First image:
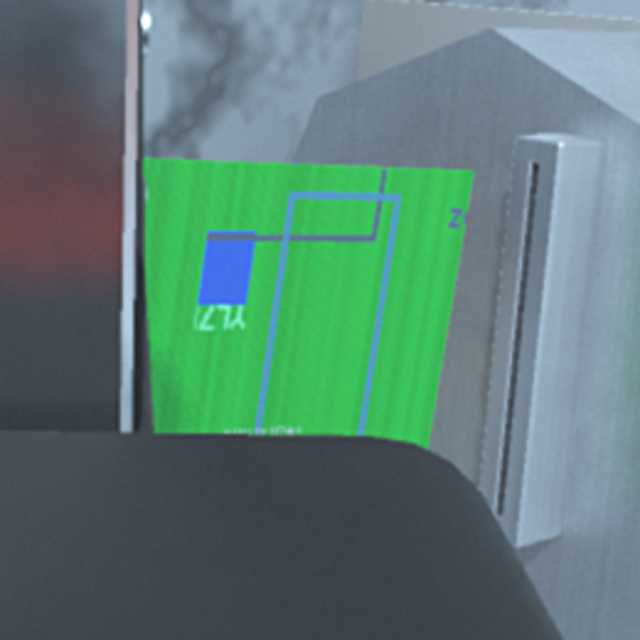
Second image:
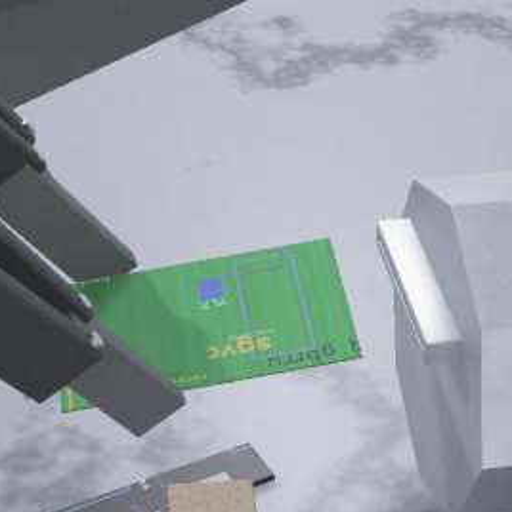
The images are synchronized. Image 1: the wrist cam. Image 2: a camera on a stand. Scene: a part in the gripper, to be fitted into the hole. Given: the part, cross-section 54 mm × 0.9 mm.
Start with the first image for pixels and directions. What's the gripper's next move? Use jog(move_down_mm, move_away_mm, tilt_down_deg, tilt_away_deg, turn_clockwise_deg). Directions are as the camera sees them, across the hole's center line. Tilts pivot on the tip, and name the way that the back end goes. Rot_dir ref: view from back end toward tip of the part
jog(-0.1, 0.1, 5, -7, -3)
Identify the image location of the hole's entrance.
(515, 342)
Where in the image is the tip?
(442, 356)
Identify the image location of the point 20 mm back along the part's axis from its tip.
(329, 360)
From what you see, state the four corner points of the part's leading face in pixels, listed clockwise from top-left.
(469, 180), (473, 181), (416, 525), (412, 523)
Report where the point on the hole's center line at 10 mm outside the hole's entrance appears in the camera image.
(471, 350)
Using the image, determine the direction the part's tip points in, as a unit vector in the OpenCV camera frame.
[0.88, 0.03, 0.47]
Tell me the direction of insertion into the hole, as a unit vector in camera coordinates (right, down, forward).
[0.81, -0.03, 0.59]
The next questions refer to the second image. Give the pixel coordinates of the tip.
(345, 295)
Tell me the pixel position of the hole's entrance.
(399, 290)
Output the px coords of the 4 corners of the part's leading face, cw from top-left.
(330, 240), (361, 352), (362, 354), (331, 242)
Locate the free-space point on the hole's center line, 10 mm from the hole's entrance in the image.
(367, 293)
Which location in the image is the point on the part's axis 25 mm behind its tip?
(262, 310)
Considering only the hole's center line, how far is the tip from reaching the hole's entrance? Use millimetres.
16.5 mm
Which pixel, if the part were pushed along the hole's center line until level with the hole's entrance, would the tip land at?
(399, 290)
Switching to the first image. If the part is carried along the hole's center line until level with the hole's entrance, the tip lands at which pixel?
(516, 343)
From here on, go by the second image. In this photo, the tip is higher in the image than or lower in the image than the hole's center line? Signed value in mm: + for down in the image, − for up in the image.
0.0
